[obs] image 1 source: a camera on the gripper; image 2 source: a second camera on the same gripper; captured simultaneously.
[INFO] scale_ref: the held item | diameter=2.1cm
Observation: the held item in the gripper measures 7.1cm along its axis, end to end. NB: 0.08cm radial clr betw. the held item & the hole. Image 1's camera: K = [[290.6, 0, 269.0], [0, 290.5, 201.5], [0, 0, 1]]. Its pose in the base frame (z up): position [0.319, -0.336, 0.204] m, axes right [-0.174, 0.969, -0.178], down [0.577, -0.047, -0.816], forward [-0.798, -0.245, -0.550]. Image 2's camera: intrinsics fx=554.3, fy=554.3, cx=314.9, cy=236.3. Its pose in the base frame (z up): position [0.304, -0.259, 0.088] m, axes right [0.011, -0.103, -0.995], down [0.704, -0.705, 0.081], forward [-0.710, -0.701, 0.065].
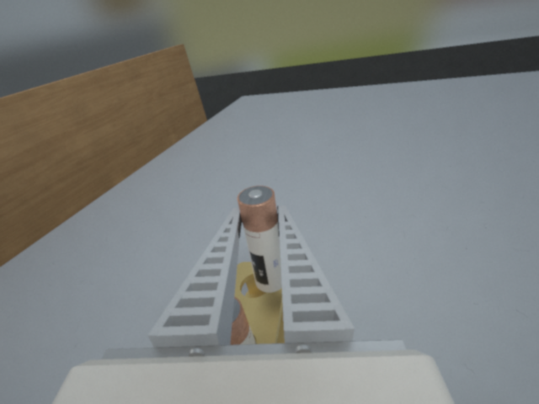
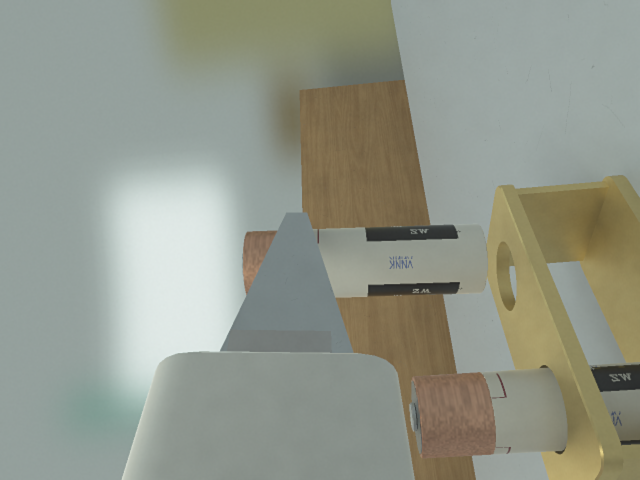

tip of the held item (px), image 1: (270, 280)
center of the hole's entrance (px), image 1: (255, 285)
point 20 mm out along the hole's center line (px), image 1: (249, 266)
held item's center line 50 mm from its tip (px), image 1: (260, 223)
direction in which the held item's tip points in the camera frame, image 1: [0.12, 0.82, 0.55]
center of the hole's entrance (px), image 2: (505, 275)
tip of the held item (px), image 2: (479, 258)
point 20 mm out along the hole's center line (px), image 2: (443, 280)
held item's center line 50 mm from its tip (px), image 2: (313, 263)
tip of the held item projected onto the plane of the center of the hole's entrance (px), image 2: (516, 255)
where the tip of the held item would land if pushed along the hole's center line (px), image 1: (273, 290)
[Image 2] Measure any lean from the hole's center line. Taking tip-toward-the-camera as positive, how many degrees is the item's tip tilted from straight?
-2 degrees
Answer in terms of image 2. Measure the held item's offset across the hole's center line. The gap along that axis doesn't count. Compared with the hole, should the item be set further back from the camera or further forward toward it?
Further back
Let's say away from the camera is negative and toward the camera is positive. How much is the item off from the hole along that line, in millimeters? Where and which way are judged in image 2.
+14 mm
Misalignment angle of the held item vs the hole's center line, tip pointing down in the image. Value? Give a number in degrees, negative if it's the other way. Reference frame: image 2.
3
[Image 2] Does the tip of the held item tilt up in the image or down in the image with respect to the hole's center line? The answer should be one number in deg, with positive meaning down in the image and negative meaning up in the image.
3
